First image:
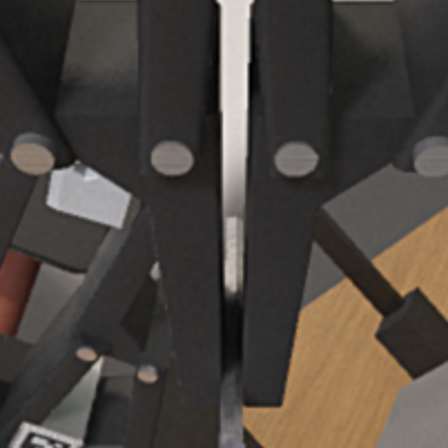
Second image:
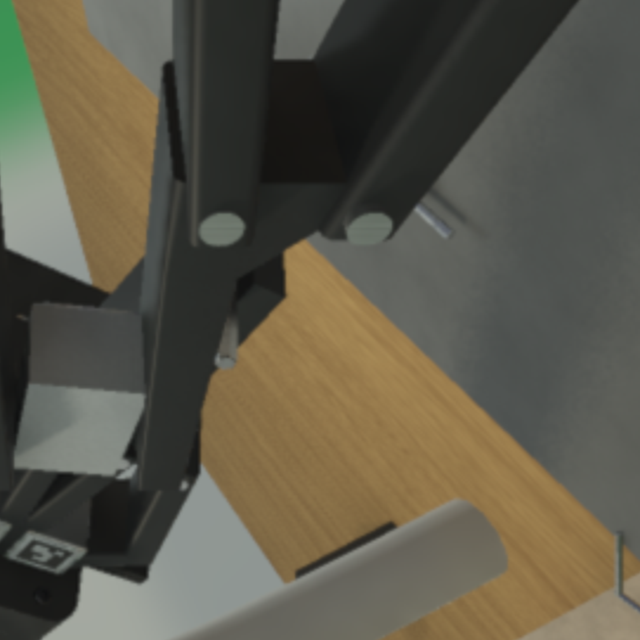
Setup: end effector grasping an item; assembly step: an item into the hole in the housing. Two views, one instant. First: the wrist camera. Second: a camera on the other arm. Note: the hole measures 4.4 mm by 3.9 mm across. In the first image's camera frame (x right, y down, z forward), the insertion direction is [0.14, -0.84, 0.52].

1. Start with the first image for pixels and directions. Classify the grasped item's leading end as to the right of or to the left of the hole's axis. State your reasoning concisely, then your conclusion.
Tip at (233, 222), hole at (85, 171)
Gap along the axis ≈ 0.9 mm
Pushed straight in, it lands at (234, 218)
Its miss has a component of 155.3 px to the right
Scale that way ≈ 5.51 px/mm
Offset = 155.3 / 5.51 = 28.2 mm
Answer: Right
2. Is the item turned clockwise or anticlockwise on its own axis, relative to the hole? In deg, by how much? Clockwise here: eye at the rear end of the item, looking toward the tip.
Hard to tell from this view: somewhere between 29° clockwise and 9° anticlockwise. A closer look or another angle would help.
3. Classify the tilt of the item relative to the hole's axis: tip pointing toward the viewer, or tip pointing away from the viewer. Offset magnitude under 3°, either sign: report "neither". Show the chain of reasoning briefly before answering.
If it were straight, the item would be seen about 51° from end-on
It's seen about 47° from end-on
Its rear end leans 51 - 47 = 4° toward the viewer, so its tip points away from the viewer
Answer: Away
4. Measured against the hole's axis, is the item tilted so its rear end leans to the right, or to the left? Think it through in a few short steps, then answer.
Tip at (233, 222)
30 mm back along its center line: (232, 358)
If it were straight, that would be at (208, 362)
The difference has a component of 20.5 px to the right
At about 6.0 px/mm, that's 20.5 / 6.0 = 3.4 mm
Its rear end leans asin(3.4 / 30) = 7° that way, so its tip points to the left
Answer: Right
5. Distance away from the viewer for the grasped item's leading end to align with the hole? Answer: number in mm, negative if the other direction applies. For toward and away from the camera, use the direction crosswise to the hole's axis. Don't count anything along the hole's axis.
-2.5
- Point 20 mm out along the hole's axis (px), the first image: (58, 260)
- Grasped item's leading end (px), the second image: (226, 363)
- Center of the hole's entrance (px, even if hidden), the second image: (58, 353)
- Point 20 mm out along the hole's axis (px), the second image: (61, 259)
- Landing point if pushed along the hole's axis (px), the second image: (226, 368)
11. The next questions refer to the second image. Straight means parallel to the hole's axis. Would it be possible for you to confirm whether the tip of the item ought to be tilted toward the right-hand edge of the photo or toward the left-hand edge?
It ought to be tilted toward the right-hand edge.
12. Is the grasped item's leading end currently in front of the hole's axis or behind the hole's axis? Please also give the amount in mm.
Behind, 6.0 mm
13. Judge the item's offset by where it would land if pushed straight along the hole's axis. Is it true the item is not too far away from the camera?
No
